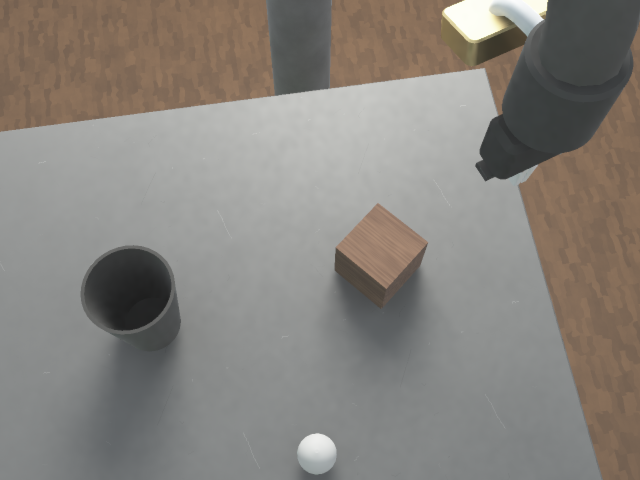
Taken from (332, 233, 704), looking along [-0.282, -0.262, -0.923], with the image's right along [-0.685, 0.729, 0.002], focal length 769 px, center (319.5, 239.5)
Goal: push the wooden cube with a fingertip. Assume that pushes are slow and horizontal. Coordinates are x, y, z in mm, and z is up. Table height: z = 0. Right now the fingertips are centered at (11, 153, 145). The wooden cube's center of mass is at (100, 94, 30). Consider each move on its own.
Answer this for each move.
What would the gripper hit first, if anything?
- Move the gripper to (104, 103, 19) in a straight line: The wooden cube
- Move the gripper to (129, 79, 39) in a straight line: The wooden cube
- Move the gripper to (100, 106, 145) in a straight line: Nothing
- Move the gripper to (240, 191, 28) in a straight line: Nothing
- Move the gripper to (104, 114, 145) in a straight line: Nothing
